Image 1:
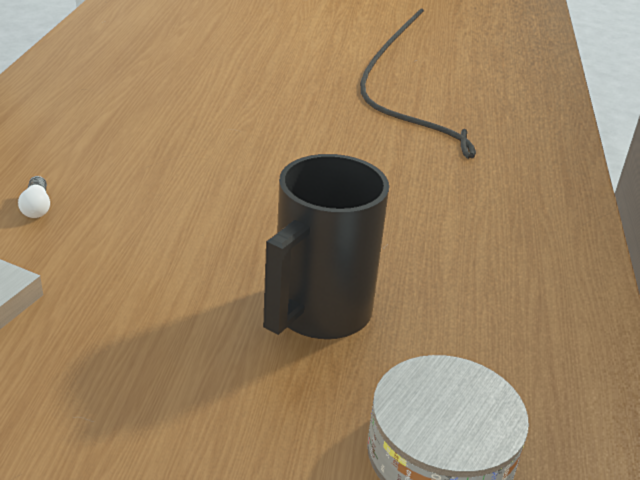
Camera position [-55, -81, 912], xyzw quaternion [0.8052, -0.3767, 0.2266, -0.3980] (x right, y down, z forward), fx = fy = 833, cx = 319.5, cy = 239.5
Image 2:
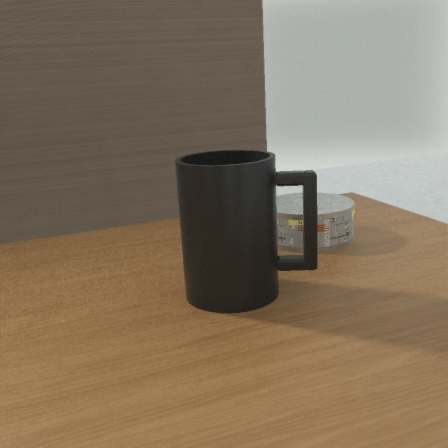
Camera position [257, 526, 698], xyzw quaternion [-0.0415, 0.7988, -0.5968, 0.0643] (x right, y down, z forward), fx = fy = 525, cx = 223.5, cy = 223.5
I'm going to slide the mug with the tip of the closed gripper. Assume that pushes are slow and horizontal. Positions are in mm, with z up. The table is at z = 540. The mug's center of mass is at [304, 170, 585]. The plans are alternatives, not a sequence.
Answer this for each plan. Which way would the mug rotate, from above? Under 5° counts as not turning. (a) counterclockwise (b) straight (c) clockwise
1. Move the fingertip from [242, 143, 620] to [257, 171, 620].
c
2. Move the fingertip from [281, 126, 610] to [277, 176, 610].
c
